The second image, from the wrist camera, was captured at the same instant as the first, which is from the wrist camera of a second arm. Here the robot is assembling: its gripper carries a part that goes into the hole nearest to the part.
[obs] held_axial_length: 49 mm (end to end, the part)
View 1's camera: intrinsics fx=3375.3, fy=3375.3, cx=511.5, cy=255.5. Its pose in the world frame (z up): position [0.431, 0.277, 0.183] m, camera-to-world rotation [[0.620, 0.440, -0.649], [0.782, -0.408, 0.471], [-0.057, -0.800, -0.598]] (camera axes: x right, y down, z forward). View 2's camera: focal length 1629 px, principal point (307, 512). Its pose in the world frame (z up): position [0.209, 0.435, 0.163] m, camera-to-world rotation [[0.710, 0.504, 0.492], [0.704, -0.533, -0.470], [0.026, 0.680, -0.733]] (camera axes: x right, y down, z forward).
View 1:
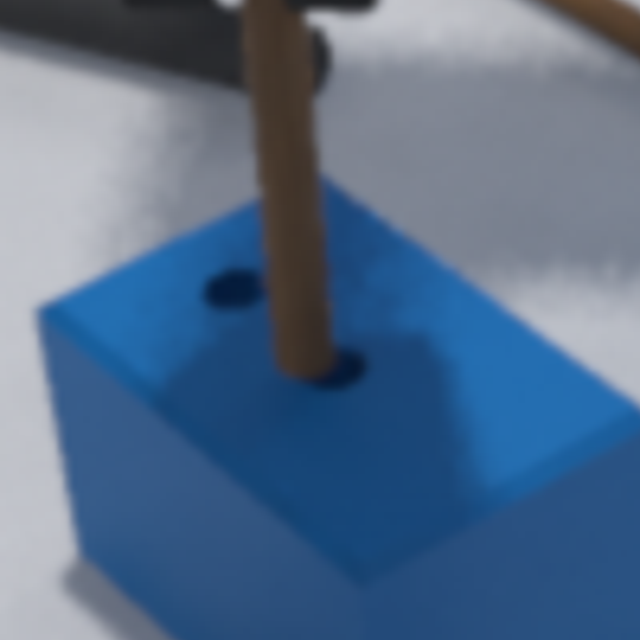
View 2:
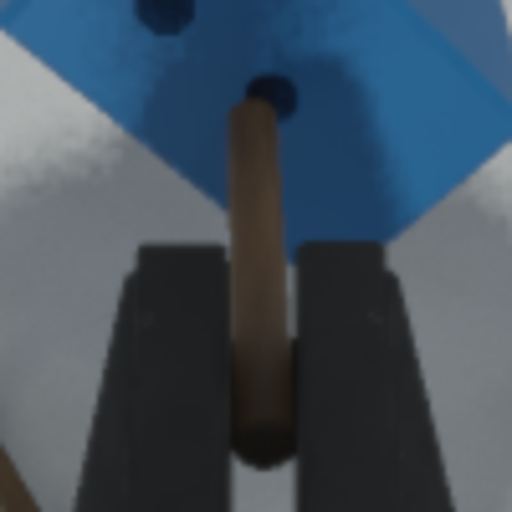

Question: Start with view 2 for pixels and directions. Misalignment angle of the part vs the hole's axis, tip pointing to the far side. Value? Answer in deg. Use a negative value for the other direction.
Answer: 2

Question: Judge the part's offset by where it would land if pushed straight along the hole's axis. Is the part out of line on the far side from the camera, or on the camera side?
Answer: On the far side from the camera, 1.3 mm.

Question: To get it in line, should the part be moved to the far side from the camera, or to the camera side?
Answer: To the camera side, 1.3 mm.

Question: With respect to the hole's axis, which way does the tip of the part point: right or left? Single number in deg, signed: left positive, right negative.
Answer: 1
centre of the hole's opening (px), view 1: (333, 367)
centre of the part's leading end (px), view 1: (305, 365)
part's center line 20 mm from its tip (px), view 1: (285, 140)
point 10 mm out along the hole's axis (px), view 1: (321, 261)
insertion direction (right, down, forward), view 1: [0.06, 0.80, 0.60]
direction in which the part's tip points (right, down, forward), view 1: [0.04, 0.82, 0.57]
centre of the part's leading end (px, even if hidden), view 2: (252, 118)
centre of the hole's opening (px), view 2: (271, 100)
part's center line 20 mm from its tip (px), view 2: (256, 232)
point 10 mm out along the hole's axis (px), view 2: (272, 156)
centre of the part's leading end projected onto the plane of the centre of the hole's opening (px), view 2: (252, 112)
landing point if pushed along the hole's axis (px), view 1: (307, 377)

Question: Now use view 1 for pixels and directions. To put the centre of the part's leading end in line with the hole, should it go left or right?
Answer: right

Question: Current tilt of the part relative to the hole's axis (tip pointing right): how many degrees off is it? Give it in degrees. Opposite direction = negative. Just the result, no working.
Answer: -1

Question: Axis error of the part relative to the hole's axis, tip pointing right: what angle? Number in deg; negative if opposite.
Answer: -1
